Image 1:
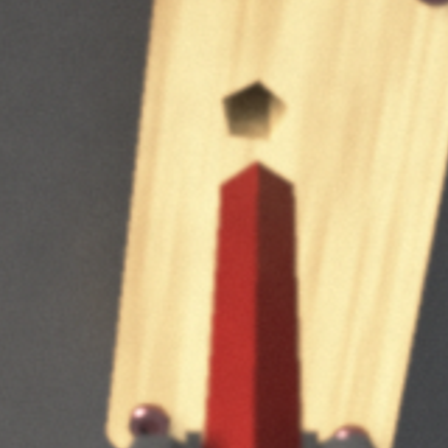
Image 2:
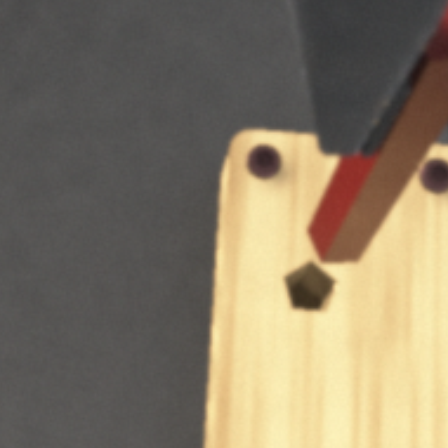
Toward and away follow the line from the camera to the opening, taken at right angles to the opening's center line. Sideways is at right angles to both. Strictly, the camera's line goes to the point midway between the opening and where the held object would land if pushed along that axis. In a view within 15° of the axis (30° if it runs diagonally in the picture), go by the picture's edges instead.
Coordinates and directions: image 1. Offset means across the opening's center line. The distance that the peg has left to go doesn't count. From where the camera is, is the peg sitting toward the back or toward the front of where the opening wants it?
front
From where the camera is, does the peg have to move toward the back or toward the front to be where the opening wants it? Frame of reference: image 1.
back
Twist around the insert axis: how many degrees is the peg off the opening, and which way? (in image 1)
7.3°, counterclockwise
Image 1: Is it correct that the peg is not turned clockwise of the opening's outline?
Yes
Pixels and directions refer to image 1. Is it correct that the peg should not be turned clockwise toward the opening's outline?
No
